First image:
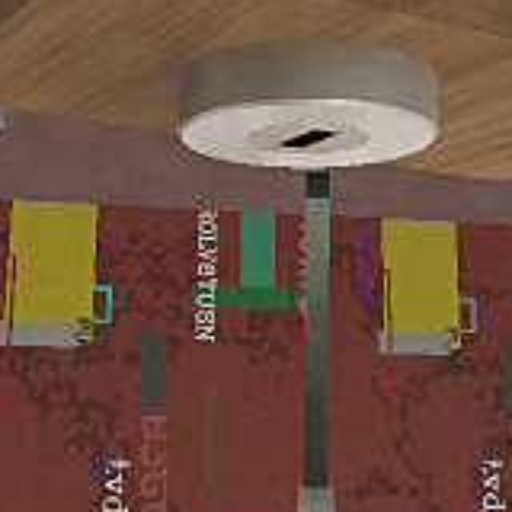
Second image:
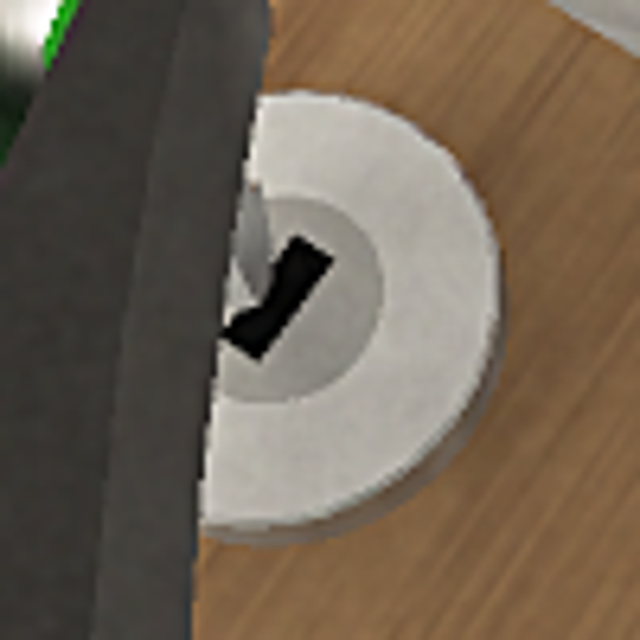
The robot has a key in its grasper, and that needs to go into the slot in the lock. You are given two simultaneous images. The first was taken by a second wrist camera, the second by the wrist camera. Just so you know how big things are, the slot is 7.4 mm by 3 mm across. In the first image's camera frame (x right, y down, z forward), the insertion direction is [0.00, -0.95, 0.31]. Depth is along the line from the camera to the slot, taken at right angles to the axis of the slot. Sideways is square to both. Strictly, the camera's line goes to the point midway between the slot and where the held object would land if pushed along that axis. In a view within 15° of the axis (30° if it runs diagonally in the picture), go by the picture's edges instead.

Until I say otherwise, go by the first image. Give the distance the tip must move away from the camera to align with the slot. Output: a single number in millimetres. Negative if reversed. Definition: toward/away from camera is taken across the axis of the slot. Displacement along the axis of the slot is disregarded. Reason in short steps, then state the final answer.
The first image: tip at [317, 175], slot at [308, 138]
The second image: tip at [252, 267], slot at [277, 298]
Let g be the gap along the axis, d the offset away from the first image's camera, and s the offset to the right in the first image
s ≈ 0.9 mm
In the first image it looks 3.7 mm out along the axis: 0.97 g + 0.25 d = 3.7
In the second image it looks 2.3 mm out along the axis: 0.31 g + 0.79 d + 0.53 s = 2.3
Solving: g = 3.6 mm, d = 0.9 mm
Final answer: -0.9
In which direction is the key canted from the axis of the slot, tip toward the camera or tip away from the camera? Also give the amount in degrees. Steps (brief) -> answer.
If it were straight, the key would be seen about 77° from end-on
It's seen about 78° from end-on
Its back end leans 78 - 77 = 1° away from the camera, so its tip points toward the camera
Final answer: 1° toward
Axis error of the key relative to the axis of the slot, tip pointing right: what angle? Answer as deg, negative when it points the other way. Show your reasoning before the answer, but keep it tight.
Tip at [317, 175]
30 mm back along its center line: [315, 485]
If it were straight, that would be at [319, 485]
The difference has a component of 3.7 px left
At about 10.56 px/mm, that's 3.7 / 10.56 = 0.4 mm
Its back end leans asin(0.4 / 30) = 1° that way, so its tip points right
Final answer: 1
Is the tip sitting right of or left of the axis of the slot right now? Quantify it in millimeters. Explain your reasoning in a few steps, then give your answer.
Tip at [317, 175], slot at [308, 138]
Gap along the axis ≈ 3.6 mm
Pushed straight in, it lands at [317, 140]
Its miss has a component of 9.2 px right
Scale that way ≈ 9.79 px/mm
Offset = 9.2 / 9.79 = 0.9 mm
Final answer: 0.9 mm right
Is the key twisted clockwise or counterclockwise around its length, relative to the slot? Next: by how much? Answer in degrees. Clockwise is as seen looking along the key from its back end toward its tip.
33° counterclockwise
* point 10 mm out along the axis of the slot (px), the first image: [308, 236]
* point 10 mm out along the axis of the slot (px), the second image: [248, 250]
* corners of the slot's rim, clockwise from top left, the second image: [295, 233], [335, 259], [258, 364], [217, 336]
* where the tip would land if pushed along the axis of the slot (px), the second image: [262, 284]
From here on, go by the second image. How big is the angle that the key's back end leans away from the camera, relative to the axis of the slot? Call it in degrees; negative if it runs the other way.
1
